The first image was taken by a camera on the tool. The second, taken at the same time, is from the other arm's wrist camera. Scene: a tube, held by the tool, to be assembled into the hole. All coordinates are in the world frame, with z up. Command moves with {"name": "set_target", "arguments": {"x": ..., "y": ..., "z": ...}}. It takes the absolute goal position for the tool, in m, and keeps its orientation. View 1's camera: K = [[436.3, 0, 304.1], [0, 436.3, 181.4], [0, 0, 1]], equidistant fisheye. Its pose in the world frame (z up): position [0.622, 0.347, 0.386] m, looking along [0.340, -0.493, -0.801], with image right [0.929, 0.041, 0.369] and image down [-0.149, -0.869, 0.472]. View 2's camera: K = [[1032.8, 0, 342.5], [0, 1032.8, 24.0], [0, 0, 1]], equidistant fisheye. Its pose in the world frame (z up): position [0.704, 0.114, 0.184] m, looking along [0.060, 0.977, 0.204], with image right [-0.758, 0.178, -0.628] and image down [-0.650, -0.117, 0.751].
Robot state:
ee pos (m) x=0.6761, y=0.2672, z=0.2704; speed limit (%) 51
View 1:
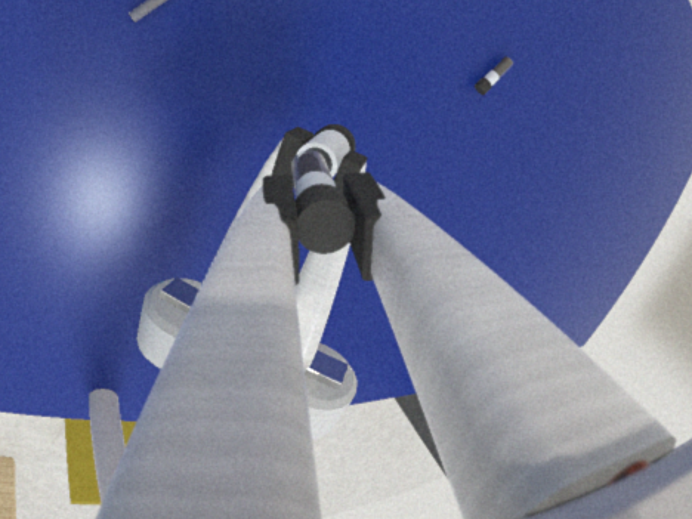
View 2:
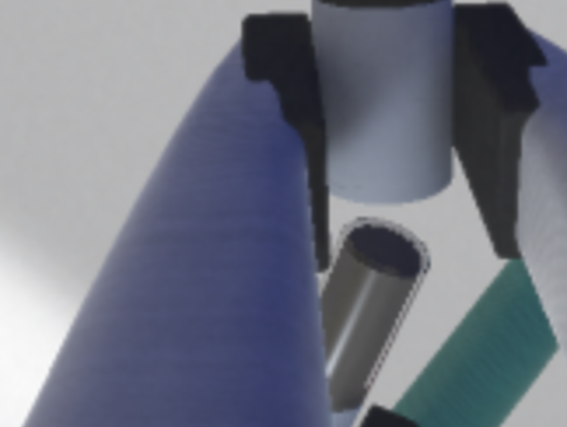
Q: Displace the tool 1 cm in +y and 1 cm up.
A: {"name": "set_target", "arguments": {"x": 0.6761, "y": 0.2772, "z": 0.2804}}
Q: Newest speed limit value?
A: 51%
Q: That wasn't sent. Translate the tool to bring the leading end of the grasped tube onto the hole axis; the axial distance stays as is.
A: {"name": "set_target", "arguments": {"x": 0.6757, "y": 0.2646, "z": 0.2707}}
